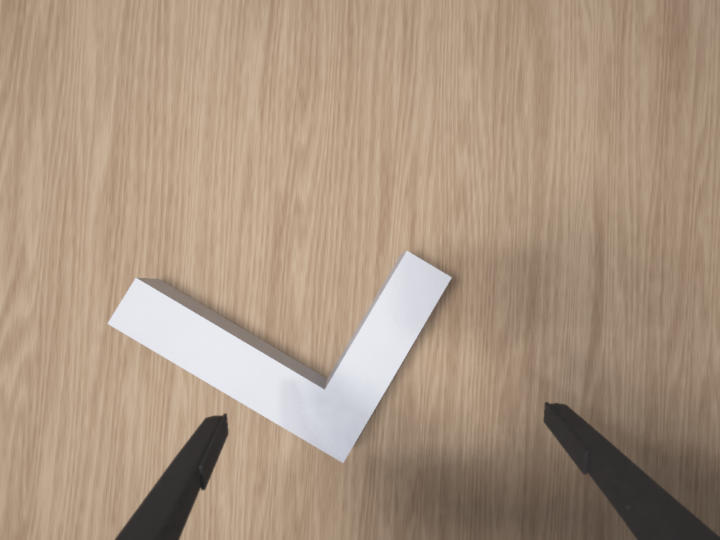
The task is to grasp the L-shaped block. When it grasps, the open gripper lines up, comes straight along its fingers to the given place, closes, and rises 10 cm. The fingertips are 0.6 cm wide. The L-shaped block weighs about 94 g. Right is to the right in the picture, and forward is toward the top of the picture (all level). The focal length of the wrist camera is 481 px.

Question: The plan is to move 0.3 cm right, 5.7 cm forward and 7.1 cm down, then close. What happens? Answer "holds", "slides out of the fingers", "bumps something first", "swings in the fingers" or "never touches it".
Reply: never touches it

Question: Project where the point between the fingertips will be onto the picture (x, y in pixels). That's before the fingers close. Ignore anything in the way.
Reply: (380, 235)
